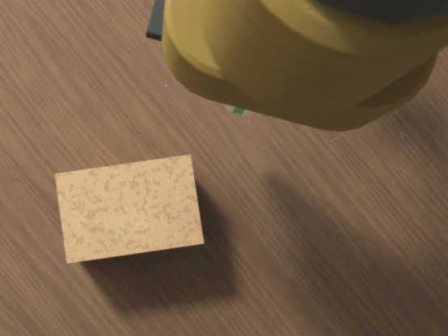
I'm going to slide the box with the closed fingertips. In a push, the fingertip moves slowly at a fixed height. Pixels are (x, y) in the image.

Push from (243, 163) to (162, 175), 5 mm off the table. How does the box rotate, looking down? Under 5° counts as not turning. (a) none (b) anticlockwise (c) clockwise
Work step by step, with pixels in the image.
In the image, it goes mostly left.
The center of mass is at (130, 211).
The push's line passes above the center of mass.
Pushing left, above the center of mass, turns it counterclockwise.
Answer: b
